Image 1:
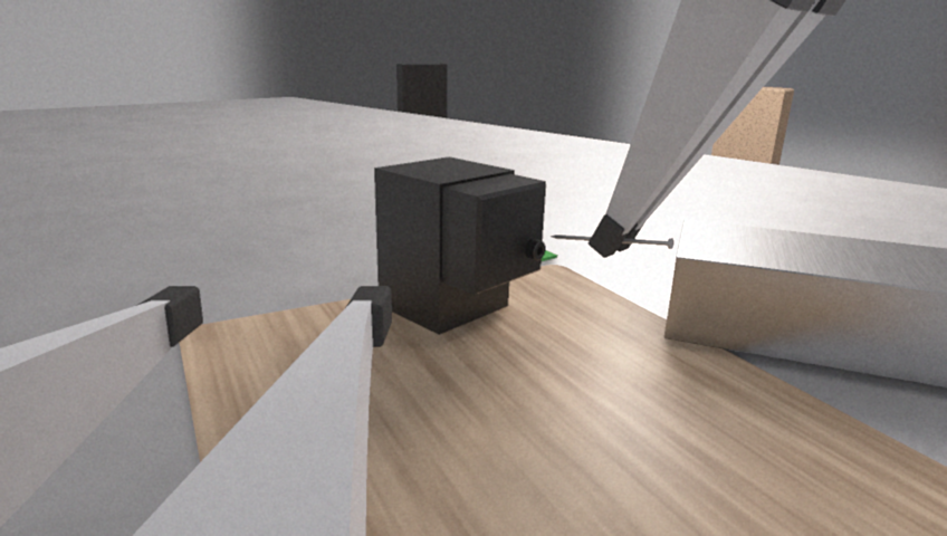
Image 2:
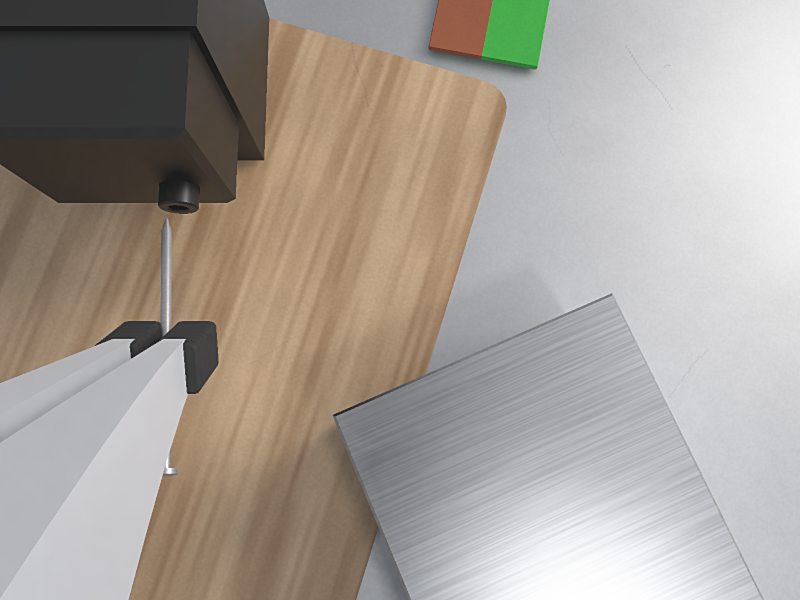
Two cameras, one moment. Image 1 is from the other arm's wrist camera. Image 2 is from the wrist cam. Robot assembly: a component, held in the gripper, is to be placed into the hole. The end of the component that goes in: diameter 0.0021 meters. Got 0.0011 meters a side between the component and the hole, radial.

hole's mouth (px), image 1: (540, 251)
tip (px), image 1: (549, 236)
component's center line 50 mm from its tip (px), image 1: (662, 242)
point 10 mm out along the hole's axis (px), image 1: (558, 256)
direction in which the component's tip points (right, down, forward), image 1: [-0.78, -0.08, 0.62]
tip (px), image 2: (166, 217)
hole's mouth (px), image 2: (178, 208)
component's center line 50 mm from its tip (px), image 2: (165, 455)
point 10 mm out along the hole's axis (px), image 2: (175, 251)
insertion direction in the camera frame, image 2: [0.00, -0.98, 0.18]
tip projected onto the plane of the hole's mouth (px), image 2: (167, 197)
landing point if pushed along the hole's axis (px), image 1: (541, 234)
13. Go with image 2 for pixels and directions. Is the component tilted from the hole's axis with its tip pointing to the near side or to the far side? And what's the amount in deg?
far side, 10°
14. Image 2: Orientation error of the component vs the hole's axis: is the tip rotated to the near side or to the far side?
far side
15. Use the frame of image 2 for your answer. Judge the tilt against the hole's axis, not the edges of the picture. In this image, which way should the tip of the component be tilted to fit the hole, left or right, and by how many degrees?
Right, 3 degrees
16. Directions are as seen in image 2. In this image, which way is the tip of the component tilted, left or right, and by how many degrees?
Left, 3 degrees
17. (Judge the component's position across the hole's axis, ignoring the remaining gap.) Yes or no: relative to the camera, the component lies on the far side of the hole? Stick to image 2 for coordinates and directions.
No
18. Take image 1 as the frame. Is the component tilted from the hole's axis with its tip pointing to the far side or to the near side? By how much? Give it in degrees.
near side, 2°
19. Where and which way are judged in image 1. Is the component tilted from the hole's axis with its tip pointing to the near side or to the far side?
near side
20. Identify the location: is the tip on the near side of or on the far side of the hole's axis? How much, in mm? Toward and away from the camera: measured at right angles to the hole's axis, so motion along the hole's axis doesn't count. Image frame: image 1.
near side, 2.8 mm
